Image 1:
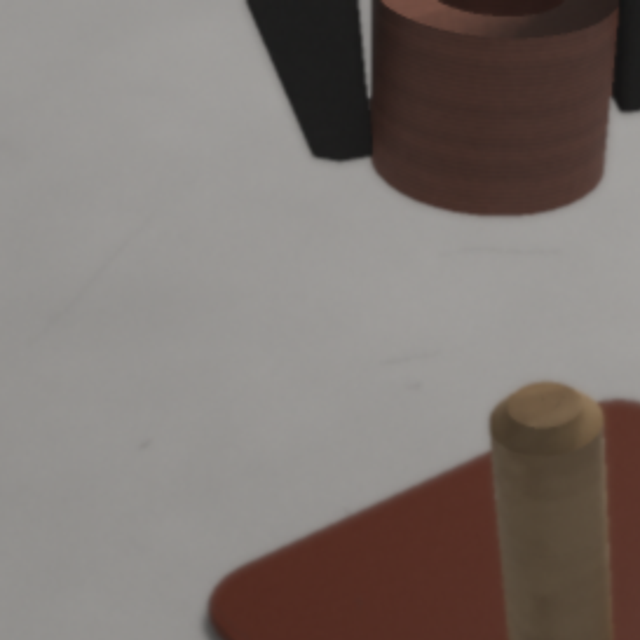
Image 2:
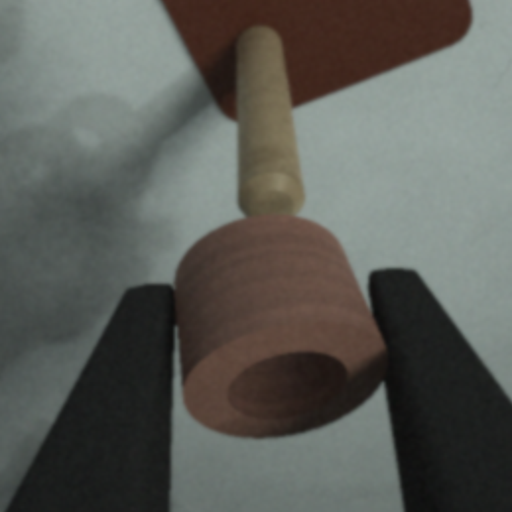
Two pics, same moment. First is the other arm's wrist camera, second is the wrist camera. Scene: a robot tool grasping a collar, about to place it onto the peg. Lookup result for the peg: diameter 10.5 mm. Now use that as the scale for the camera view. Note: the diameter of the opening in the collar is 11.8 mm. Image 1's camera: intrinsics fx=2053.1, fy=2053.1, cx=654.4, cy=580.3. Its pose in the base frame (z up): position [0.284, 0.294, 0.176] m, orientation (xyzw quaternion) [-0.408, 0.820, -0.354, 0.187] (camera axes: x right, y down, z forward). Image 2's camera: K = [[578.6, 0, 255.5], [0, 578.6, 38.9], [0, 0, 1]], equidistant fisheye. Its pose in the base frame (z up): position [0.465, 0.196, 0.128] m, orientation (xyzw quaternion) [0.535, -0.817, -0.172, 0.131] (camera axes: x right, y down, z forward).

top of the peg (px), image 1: [544, 404]
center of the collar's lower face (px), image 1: [487, 163]
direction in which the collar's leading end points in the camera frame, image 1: [-0.09, 0.79, 0.61]
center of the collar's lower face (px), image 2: [261, 279]
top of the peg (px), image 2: [271, 207]
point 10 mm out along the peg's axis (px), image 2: [275, 254]
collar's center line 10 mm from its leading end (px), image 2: [277, 345]
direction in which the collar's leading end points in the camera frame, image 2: [-0.16, -0.36, 0.92]
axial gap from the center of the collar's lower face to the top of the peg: 21.1 mm
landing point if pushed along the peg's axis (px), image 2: [256, 169]
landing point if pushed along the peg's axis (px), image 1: [504, 361]
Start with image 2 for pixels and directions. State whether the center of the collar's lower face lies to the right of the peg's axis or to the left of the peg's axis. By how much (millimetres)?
left, 2.0 mm
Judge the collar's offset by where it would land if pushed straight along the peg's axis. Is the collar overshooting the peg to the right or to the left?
left
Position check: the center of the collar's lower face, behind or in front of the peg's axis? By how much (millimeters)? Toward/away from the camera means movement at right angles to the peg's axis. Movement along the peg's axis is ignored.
in front, 7.4 mm
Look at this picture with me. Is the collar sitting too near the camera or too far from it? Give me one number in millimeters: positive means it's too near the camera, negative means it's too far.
+7.4 mm
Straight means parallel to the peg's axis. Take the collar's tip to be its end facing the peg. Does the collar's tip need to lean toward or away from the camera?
It needs to lean toward the camera.
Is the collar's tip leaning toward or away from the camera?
It's leaning away from the camera.
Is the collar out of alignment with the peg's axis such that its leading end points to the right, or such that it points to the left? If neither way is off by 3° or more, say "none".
left
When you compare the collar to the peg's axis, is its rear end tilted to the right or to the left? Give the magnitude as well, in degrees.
right, 8°
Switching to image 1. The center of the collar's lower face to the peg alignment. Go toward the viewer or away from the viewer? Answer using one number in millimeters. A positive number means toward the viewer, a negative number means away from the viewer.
+6.9
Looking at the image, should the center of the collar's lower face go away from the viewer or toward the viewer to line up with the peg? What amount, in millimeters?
toward, 6.9 mm
